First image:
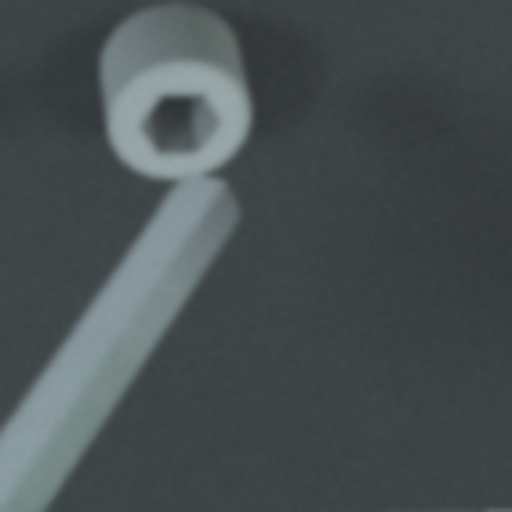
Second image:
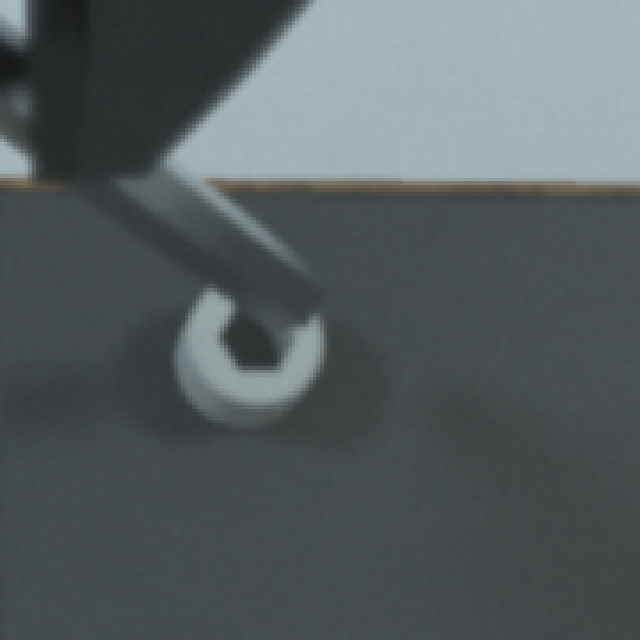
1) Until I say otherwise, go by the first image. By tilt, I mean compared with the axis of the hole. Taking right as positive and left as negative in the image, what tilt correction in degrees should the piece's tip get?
-28°

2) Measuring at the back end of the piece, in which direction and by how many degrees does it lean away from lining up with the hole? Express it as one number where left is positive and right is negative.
+28°

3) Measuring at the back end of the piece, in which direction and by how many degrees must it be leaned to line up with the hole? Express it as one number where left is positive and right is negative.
-28°

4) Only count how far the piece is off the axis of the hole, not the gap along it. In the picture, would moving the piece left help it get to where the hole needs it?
Yes
